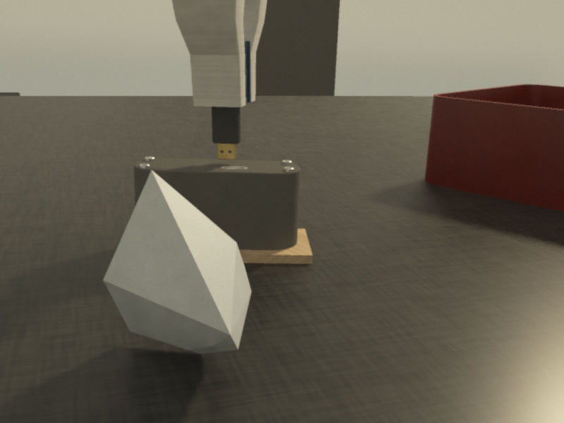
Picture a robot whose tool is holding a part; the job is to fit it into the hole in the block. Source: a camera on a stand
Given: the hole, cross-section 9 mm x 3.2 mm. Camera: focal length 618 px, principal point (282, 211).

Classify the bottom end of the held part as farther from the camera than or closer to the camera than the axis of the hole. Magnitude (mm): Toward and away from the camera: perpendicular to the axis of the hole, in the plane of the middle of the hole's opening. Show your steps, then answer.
Lower end at (226, 158), hole at (234, 167)
Gap along the axis ≈ 2.1 mm
Pushed straight in, it lands at (226, 163)
Its miss has a component of 4.2 px farther from the camera
Scale that way ≈ 0.51 px/mm
Offset = 4.2 / 0.51 = 8.2 mm
Answer: Farther, 8.2 mm
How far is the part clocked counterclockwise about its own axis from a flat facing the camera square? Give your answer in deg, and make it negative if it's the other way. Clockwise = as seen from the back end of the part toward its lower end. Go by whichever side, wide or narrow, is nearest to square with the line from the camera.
-16
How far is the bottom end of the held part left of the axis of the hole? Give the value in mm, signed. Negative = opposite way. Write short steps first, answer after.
Lower end at (226, 158), hole at (234, 167)
Gap along the axis ≈ 2.1 mm
Pushed straight in, it lands at (226, 163)
Its miss has a component of 7.6 px left
Scale that way ≈ 2.35 px/mm
Offset = 7.6 / 2.35 = 3.2 mm
Answer: 3.2
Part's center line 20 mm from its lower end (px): (225, 112)
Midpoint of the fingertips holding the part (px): (225, 102)
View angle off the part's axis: 79 degrees
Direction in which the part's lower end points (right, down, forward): [0.00, 0.96, 0.27]
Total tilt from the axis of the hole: 2 degrees
